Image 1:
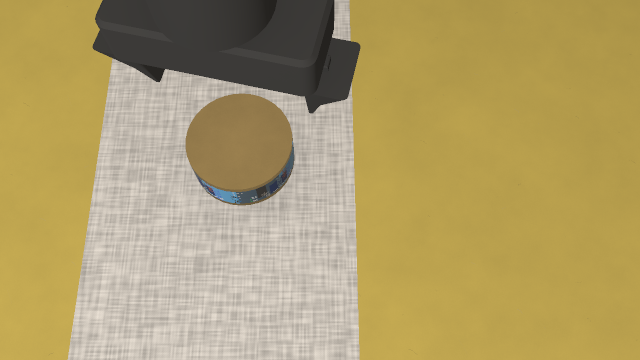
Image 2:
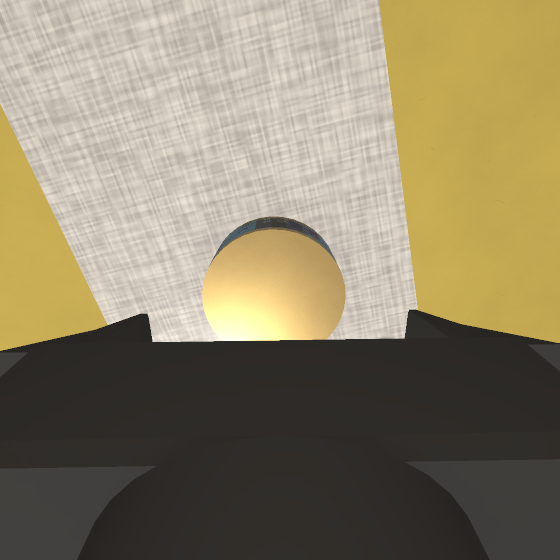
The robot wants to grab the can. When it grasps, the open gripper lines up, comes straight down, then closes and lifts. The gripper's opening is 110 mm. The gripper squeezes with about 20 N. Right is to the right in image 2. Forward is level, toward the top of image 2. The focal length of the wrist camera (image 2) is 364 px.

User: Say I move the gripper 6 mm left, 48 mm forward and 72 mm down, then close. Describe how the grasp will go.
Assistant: The fingers miss it, and close on air.

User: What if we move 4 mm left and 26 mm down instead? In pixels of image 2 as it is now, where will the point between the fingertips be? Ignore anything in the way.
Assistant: [270, 302]

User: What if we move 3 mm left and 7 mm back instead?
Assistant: [272, 341]

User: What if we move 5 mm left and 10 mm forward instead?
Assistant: [265, 307]

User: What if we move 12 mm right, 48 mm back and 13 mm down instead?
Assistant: [302, 398]
